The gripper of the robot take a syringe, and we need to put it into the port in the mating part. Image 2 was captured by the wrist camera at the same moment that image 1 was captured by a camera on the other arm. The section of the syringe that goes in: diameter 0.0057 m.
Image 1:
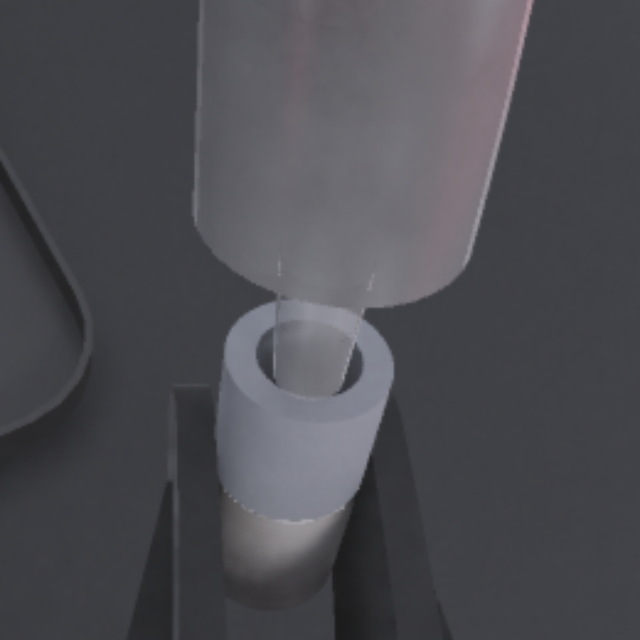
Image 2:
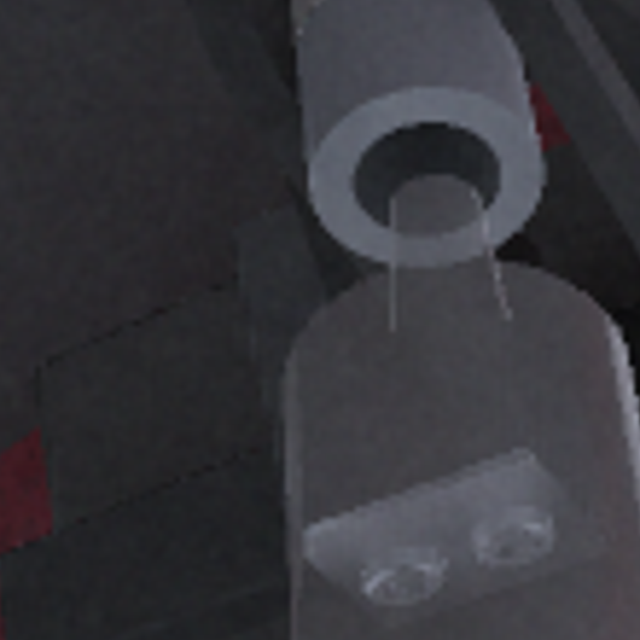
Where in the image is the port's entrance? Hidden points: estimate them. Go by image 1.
(310, 357)
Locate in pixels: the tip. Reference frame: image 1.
(308, 374)
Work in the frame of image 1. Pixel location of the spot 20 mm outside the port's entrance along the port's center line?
(359, 88)
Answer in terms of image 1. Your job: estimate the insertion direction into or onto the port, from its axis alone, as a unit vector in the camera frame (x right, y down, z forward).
[0.00, 0.69, 0.72]
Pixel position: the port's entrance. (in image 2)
(427, 180)
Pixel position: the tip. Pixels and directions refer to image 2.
(435, 209)
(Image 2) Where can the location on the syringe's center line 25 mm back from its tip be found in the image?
(479, 593)
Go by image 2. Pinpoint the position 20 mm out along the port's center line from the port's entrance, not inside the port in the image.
(472, 474)
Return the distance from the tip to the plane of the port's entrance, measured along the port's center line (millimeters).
0 mm
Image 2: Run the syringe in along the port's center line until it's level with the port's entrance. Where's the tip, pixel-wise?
(434, 207)
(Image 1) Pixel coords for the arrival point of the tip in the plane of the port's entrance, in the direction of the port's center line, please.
(307, 376)
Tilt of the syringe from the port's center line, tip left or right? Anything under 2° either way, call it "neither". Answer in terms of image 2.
neither
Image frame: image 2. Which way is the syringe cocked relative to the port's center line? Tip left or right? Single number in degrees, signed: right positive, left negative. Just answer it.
1
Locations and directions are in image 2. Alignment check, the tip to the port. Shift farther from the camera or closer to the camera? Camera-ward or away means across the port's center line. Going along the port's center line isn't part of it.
Closer
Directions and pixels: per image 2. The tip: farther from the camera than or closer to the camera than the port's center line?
Farther
